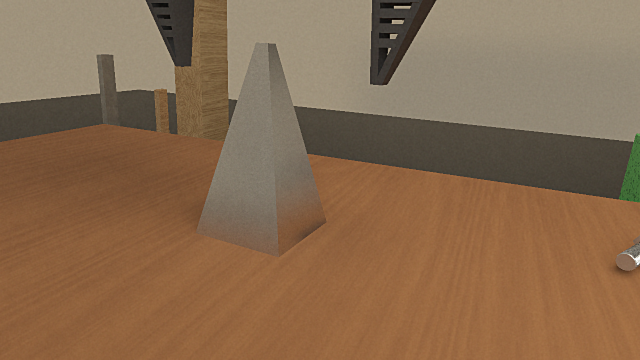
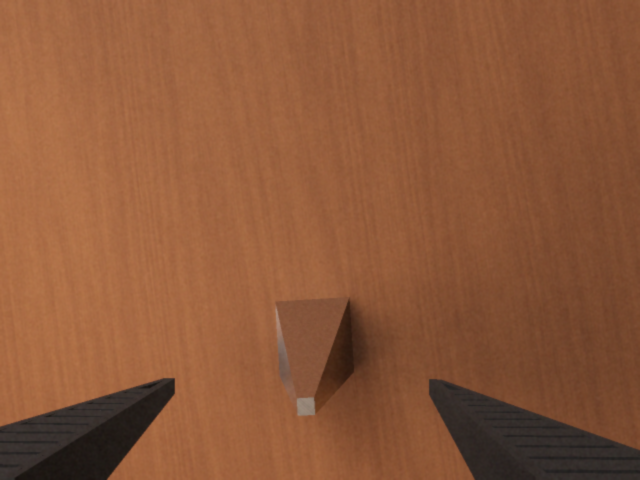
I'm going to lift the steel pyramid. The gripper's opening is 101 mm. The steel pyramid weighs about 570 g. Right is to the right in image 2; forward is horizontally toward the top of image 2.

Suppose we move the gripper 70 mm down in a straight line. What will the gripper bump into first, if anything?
The steel pyramid
